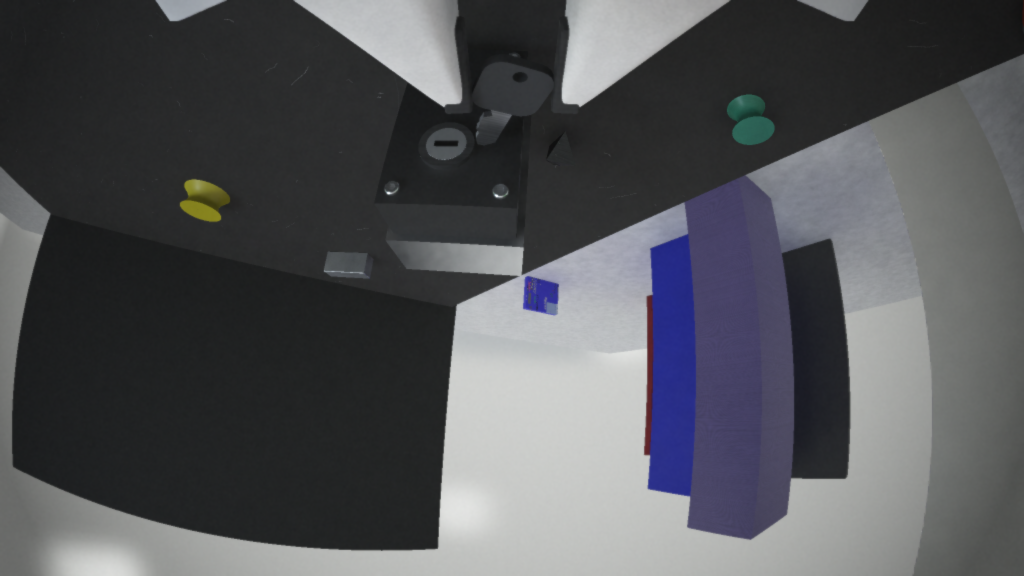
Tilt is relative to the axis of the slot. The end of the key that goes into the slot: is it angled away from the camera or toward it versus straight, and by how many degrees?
Away from the camera, 7°
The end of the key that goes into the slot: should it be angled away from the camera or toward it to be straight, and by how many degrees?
Toward the camera, 7°
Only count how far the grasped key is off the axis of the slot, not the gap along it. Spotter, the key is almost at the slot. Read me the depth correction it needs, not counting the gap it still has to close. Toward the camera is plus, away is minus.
-4 mm
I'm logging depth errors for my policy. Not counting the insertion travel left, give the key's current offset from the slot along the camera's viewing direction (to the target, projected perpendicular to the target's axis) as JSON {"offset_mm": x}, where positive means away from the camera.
{"offset_mm": -4}
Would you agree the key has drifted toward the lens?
Yes
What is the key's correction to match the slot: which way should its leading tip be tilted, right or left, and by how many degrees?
Right, 20 degrees
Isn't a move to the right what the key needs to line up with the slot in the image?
No
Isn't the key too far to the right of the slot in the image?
Yes
